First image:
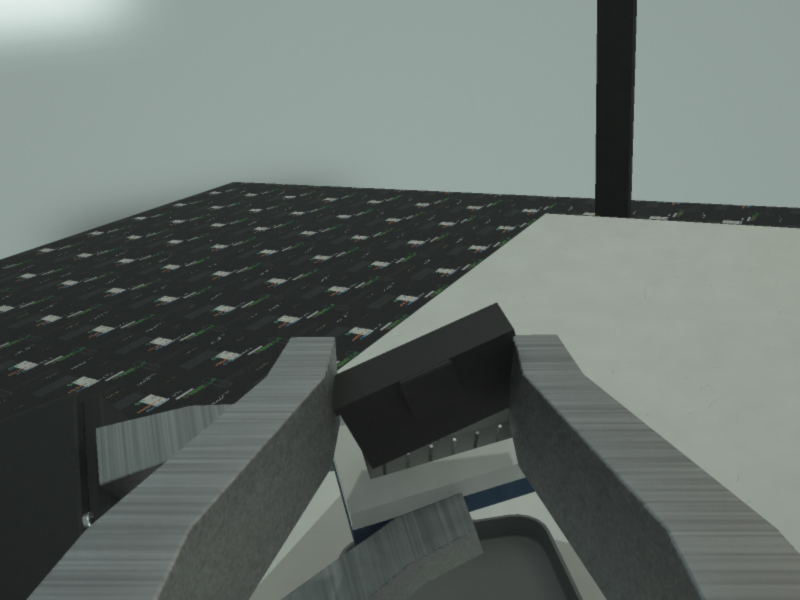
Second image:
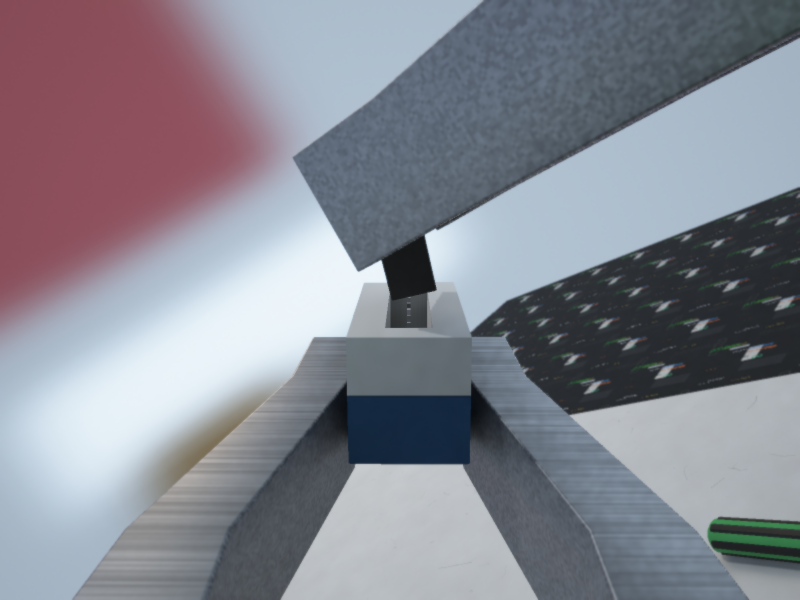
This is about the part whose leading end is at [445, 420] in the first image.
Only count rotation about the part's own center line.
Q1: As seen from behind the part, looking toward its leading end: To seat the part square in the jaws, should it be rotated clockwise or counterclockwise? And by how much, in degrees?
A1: Clockwise, 19°

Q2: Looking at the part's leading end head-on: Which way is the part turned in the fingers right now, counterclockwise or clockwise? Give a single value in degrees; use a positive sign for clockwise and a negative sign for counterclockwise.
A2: 19

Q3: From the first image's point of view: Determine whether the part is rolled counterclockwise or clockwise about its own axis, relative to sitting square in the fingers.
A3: Counterclockwise
